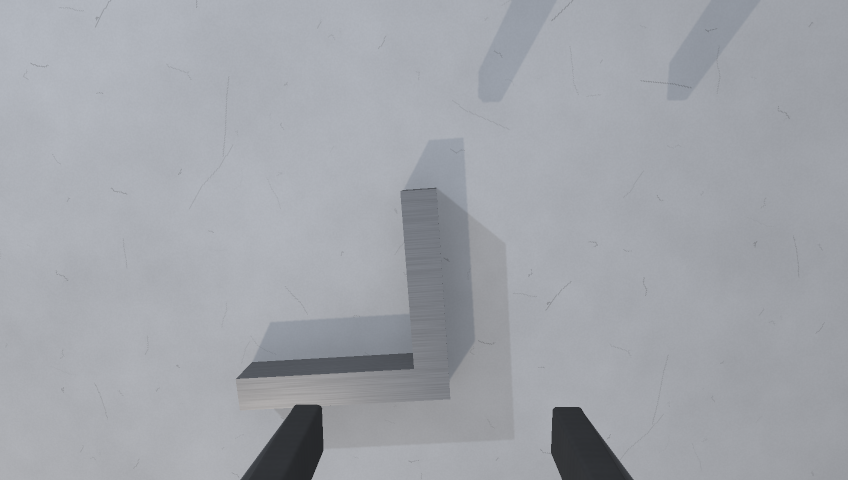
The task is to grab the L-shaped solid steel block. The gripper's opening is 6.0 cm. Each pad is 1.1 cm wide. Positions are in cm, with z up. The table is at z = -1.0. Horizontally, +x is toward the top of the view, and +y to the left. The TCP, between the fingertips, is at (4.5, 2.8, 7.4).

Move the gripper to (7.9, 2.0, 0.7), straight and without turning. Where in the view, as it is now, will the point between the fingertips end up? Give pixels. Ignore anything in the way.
(456, 256)

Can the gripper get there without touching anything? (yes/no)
yes

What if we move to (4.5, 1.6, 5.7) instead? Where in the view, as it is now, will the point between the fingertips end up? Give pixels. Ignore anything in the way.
(476, 397)

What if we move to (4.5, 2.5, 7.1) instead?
(448, 424)

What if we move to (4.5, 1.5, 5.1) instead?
(477, 389)

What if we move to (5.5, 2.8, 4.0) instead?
(436, 345)
